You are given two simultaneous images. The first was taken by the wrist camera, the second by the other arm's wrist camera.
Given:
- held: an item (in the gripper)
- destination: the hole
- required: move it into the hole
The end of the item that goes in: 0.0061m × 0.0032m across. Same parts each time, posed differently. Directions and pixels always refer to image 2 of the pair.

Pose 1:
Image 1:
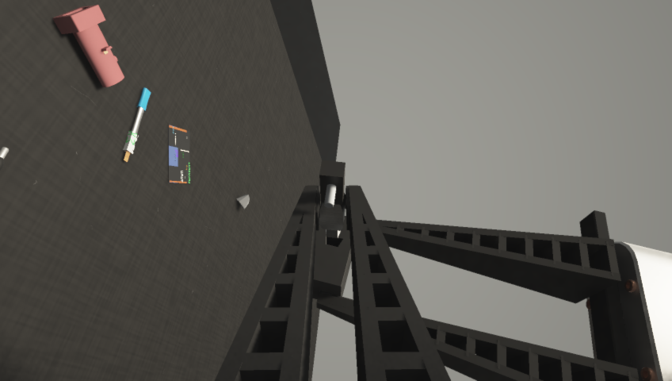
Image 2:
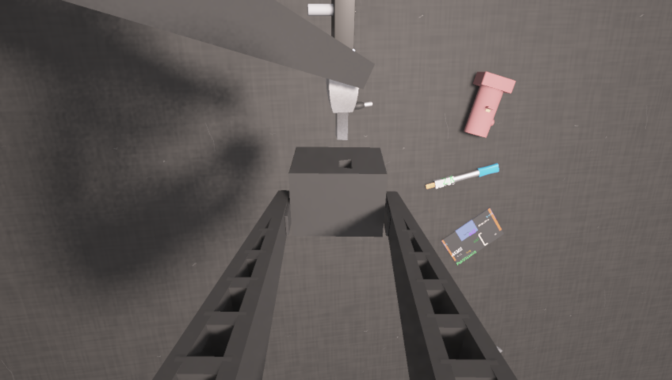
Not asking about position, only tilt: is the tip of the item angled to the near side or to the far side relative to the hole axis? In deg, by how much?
0°
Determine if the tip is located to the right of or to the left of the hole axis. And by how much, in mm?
Left, 2 mm
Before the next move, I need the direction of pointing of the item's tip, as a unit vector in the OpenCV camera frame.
[-0.01, 0.88, 0.47]

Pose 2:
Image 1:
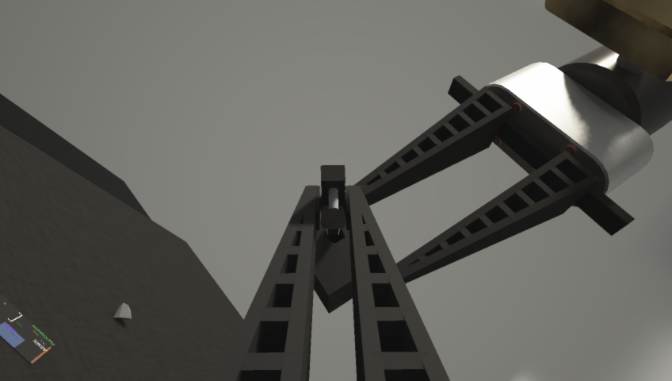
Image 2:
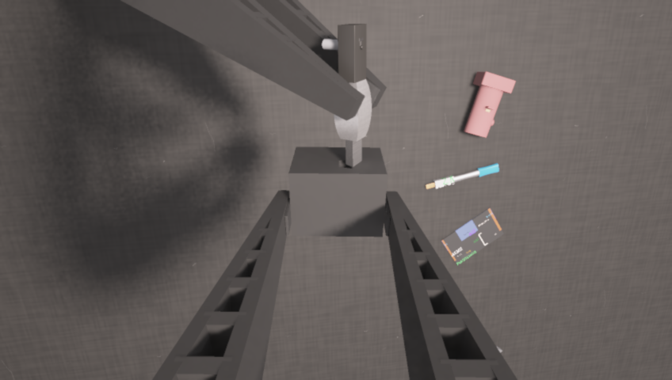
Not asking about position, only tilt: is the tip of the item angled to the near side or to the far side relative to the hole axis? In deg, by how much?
Near side, 1°
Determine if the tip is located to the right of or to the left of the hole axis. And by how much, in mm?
Right, 3 mm
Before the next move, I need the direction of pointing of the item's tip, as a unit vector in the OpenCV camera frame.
[0.03, 0.89, 0.45]

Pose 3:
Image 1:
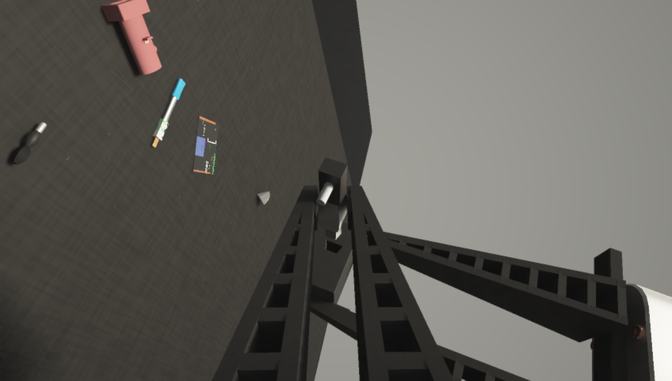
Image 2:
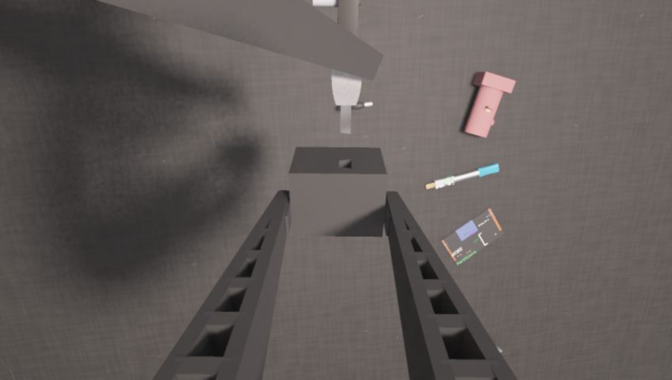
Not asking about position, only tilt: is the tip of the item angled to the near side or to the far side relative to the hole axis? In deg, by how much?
0°
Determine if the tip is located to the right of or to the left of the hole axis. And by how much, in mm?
0 mm
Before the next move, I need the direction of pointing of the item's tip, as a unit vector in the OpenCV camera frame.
[-0.01, 0.88, 0.47]
